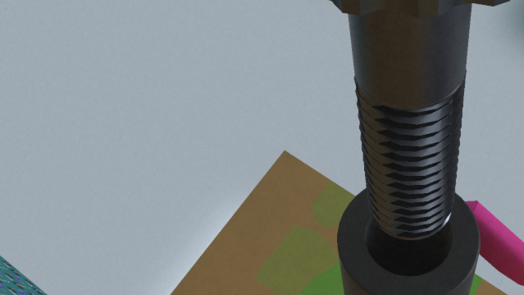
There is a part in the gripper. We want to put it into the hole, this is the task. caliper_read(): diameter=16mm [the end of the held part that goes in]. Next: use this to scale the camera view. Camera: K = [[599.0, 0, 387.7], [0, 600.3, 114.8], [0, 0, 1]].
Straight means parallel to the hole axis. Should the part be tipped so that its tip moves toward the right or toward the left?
Its tip should move toward the left.

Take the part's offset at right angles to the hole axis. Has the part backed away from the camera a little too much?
Yes

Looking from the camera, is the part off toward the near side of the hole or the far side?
Far side

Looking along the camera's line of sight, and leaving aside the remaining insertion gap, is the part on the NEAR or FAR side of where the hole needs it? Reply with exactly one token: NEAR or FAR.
FAR
